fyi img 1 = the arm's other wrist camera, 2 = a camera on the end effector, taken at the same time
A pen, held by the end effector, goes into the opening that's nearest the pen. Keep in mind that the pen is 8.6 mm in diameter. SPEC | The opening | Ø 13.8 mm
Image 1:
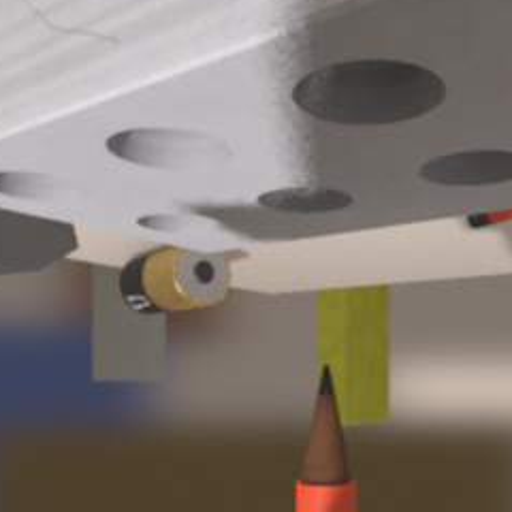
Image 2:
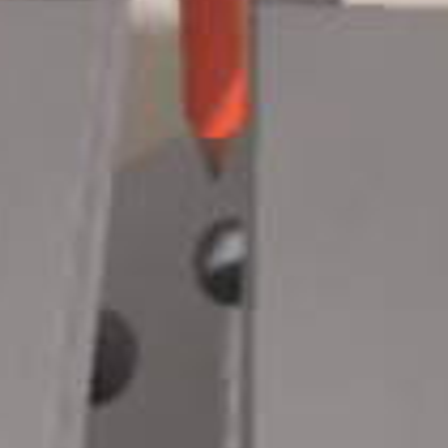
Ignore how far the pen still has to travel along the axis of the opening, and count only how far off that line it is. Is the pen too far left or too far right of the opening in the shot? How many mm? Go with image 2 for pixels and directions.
Left, 3 mm
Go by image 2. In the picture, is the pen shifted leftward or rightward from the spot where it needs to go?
It's shifted leftward.
